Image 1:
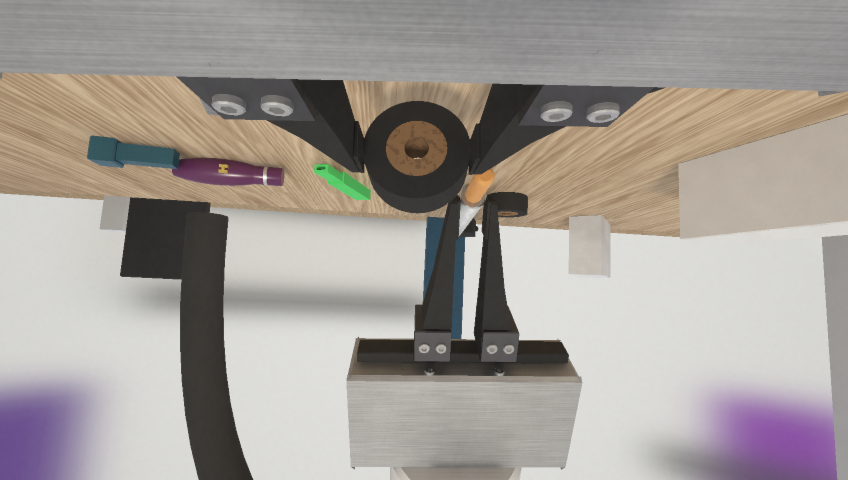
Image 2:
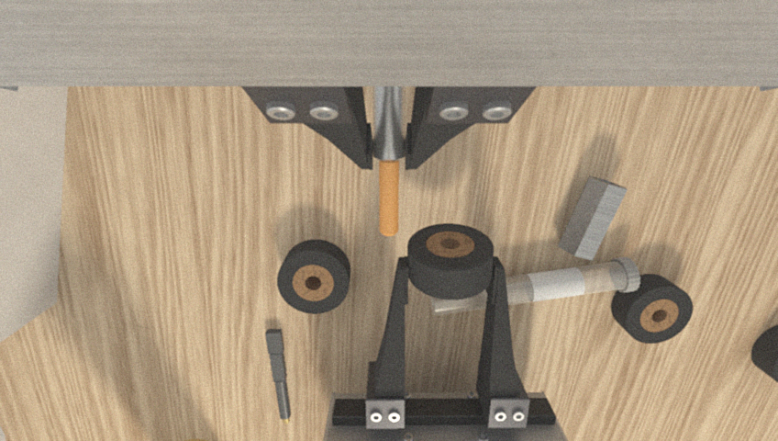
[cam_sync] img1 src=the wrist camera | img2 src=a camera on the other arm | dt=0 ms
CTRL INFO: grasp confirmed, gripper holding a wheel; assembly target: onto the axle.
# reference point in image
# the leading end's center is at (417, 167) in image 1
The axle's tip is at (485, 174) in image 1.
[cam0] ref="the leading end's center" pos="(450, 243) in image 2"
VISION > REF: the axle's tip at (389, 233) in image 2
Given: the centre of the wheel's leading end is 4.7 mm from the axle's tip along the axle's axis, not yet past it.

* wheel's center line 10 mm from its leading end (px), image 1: (417, 154)
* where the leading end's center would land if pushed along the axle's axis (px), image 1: (417, 171)
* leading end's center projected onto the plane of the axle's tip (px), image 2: (450, 233)

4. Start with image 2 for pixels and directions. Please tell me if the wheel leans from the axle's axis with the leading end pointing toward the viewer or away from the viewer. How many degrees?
8° toward
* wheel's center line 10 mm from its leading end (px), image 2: (449, 263)
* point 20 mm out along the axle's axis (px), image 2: (389, 277)

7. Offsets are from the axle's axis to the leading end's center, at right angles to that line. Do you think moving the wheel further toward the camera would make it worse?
No

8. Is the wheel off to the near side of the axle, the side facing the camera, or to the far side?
far
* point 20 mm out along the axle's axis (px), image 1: (496, 156)

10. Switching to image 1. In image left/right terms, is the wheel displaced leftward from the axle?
Yes
